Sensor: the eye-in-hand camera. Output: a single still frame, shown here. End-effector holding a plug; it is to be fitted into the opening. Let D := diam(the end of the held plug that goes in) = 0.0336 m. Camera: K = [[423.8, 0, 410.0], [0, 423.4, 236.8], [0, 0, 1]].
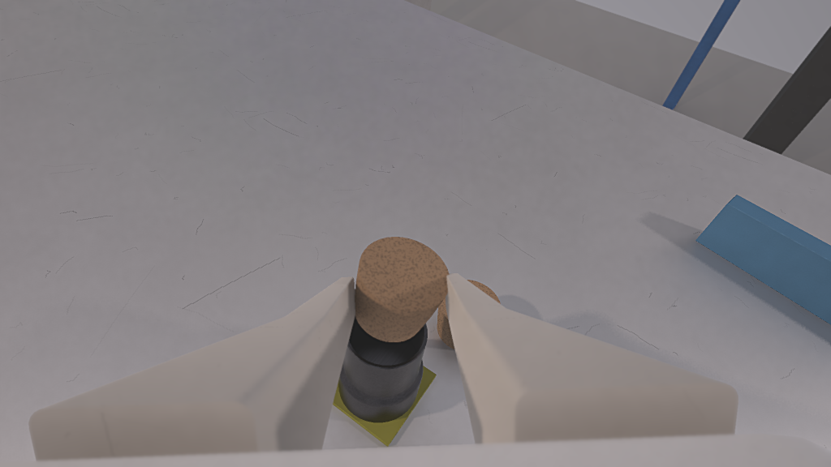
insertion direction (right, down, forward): [-0.12, 0.70, 0.71]
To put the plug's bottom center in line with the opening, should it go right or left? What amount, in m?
0.000 m
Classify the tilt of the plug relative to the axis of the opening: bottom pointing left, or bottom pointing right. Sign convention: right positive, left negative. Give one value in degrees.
-9
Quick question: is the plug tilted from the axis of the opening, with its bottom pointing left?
yes
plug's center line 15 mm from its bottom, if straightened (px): [392, 288]
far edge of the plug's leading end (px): [393, 283]
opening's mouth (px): [386, 329]
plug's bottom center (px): [389, 310]
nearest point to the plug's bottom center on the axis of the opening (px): [389, 309]
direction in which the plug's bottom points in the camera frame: [-0.27, 0.68, 0.69]
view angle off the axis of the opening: 32°
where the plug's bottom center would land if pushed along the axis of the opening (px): [386, 330]
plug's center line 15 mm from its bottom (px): [398, 289]
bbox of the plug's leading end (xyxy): [354, 282, 423, 342]
